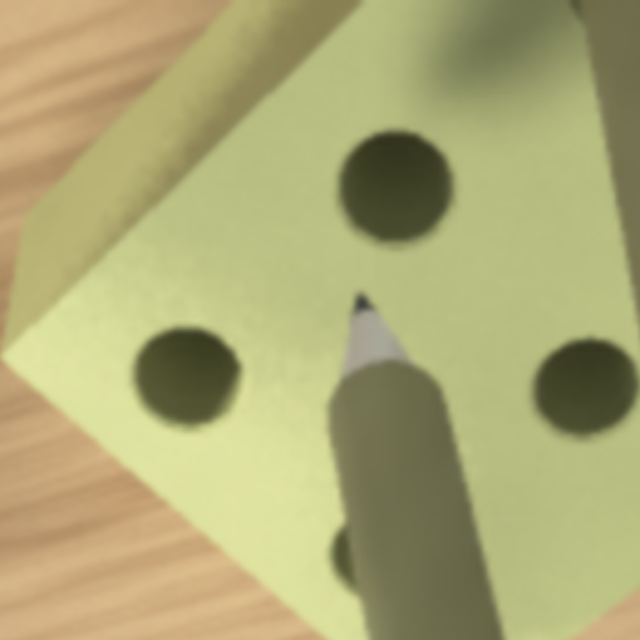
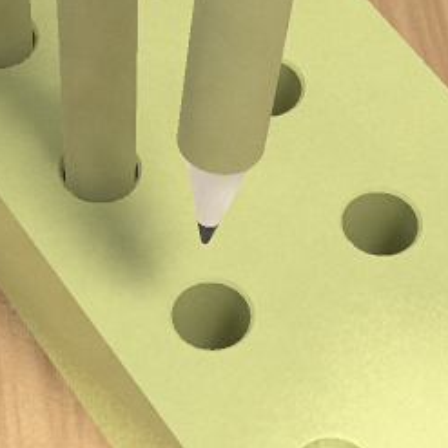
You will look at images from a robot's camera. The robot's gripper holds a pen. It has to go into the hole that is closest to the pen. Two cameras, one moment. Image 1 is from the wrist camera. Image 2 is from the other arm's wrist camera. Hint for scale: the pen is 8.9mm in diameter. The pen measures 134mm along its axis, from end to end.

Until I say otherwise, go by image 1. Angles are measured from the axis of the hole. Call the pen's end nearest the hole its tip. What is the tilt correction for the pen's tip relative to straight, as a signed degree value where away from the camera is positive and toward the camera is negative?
+2°
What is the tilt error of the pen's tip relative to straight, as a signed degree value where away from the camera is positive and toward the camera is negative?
-2°
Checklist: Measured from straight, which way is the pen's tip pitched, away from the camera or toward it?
The tip is pitched 2° toward the camera.
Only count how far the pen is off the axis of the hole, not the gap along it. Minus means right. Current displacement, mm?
3.2 mm
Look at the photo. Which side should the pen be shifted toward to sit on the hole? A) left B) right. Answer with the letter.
B
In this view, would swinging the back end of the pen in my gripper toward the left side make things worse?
No
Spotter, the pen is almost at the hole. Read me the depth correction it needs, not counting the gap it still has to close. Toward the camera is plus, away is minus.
-1.3 mm
